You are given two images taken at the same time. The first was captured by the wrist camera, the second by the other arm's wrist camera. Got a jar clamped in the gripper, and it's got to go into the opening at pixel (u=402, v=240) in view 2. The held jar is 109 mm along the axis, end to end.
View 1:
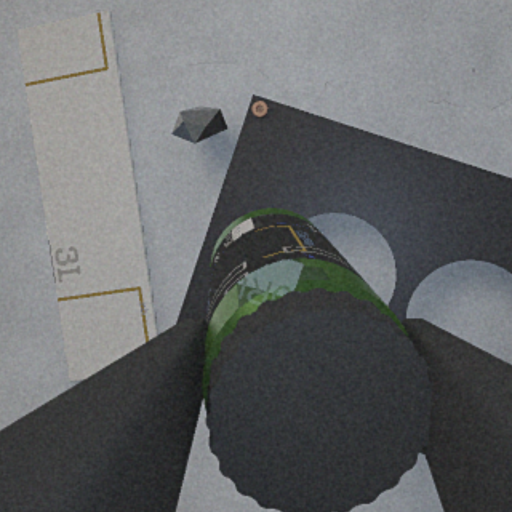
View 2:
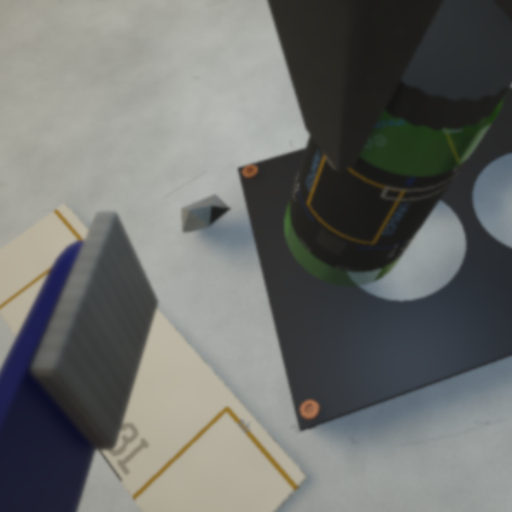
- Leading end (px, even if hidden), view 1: (271, 266)
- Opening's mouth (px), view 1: (333, 274)
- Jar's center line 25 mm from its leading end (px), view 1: (277, 285)
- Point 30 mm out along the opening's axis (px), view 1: (329, 279)
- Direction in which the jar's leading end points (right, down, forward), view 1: [-0.12, -0.24, 0.96]
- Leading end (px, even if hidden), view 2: (344, 231)
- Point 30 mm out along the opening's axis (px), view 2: (399, 203)
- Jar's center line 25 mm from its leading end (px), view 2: (360, 198)
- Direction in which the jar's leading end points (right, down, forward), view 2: [-0.28, 0.54, 0.79]
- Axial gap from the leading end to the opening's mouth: 28.0 mm
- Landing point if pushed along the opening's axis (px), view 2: (352, 264)
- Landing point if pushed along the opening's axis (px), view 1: (281, 263)

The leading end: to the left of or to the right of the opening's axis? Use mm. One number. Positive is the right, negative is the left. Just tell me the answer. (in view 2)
-22.0

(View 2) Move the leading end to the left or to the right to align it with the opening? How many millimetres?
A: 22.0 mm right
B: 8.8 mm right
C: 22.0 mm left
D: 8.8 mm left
A

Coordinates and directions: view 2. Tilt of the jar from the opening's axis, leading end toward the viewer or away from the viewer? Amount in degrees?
Away, 4.1 deg

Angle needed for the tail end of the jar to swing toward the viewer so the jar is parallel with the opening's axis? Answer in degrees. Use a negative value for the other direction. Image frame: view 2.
-4.1

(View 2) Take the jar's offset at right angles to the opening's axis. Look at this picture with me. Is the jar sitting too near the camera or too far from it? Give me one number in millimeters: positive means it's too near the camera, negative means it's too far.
+7.0 mm

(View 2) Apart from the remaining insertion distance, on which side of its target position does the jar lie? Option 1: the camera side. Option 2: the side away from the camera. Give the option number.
1

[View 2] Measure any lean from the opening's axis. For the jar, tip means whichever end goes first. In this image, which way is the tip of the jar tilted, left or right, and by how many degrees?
Left, 18.5 degrees

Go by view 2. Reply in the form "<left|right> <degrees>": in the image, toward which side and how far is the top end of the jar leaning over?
right 18.5
